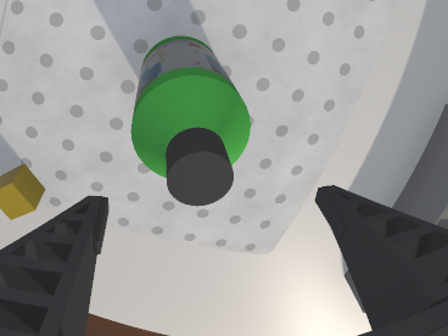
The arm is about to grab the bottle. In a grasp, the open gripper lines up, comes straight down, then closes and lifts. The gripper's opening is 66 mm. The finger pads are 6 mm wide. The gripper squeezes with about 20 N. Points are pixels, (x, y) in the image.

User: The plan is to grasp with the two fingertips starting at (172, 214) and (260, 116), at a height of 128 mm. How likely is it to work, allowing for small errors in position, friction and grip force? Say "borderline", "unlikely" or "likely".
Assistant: borderline
